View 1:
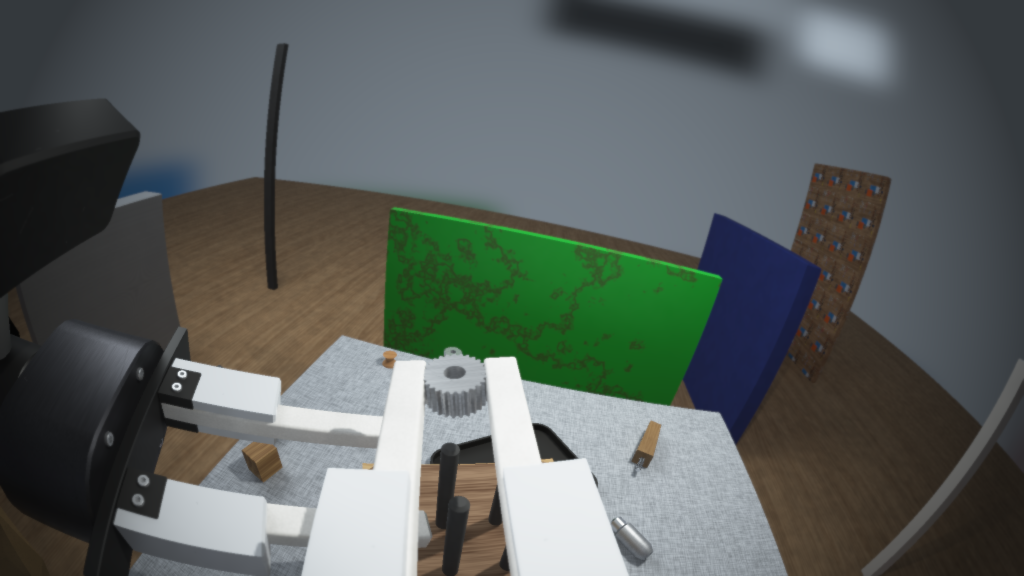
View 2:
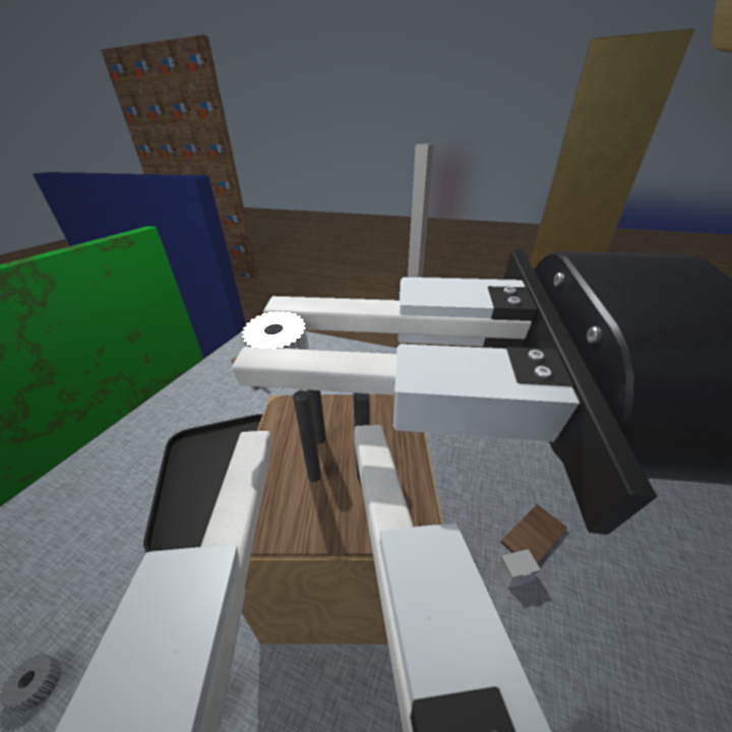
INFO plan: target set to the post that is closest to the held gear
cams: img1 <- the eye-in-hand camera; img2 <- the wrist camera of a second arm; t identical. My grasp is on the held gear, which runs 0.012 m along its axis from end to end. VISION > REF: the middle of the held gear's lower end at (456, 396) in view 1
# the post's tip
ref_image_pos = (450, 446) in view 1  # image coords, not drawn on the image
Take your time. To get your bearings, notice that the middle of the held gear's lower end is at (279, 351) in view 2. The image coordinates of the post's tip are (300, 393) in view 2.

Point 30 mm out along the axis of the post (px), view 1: (456, 392)
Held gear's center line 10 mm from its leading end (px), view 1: (454, 376)
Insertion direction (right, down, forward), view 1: [-0.17, 0.91, 0.38]
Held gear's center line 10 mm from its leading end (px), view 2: (274, 333)
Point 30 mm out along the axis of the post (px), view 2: (291, 338)
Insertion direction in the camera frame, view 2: [0.02, 0.82, 0.58]
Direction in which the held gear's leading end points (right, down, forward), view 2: [0.03, 0.72, 0.69]
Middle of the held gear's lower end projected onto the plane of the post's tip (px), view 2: (287, 391)
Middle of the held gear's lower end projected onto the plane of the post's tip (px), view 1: (451, 435)
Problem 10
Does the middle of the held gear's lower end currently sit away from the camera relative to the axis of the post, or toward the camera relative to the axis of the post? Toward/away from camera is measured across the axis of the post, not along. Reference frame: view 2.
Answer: Away
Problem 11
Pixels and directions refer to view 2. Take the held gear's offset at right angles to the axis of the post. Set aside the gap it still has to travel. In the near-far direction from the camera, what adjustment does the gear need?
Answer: Move it nearer the camera.
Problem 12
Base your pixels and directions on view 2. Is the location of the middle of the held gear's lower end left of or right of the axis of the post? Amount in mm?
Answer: Left, 5.9 mm
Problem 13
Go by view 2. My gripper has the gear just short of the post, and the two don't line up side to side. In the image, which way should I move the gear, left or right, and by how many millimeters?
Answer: Right, 5.9 mm
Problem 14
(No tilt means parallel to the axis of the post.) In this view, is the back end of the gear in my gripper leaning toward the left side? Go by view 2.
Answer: Yes
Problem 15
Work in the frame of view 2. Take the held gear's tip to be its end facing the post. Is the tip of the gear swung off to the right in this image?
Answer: Yes.
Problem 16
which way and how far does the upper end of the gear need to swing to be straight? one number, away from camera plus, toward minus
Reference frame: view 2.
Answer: +8°
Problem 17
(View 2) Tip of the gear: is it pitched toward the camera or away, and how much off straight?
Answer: Away, 8°
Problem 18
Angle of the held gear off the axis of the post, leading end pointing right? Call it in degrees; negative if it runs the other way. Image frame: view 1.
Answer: +8
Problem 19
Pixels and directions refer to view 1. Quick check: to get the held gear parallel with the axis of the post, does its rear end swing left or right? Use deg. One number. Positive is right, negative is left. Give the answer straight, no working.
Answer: +8
